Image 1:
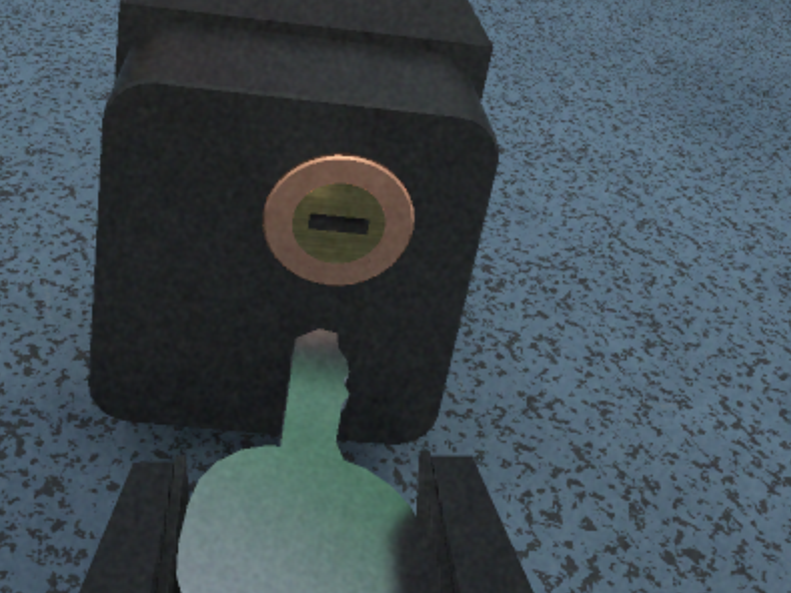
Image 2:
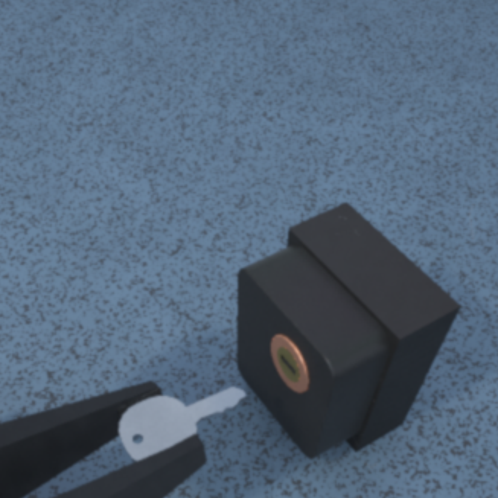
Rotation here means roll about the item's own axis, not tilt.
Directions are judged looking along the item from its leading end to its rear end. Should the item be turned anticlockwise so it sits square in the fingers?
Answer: no
